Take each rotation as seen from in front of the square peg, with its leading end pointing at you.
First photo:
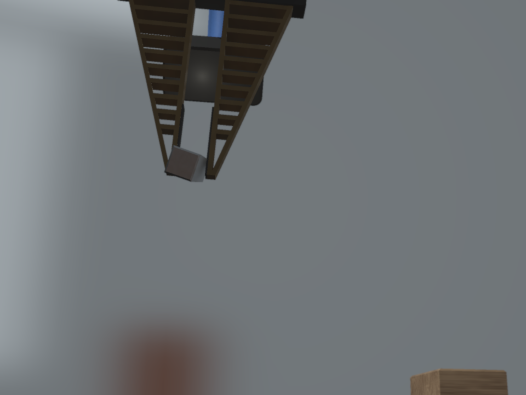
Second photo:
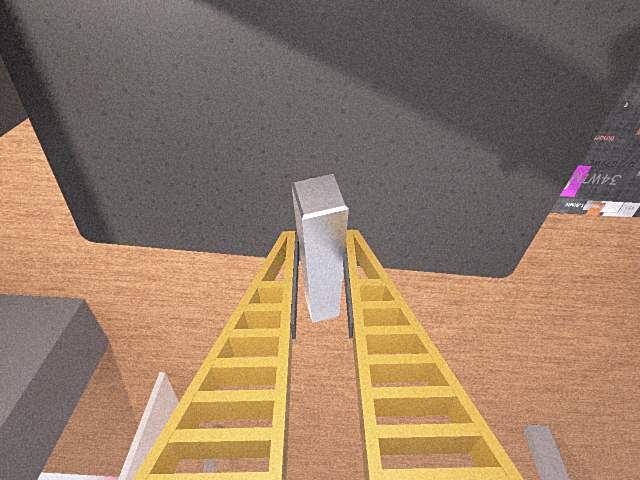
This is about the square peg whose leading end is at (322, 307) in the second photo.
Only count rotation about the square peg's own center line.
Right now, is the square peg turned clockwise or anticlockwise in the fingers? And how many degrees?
14° clockwise
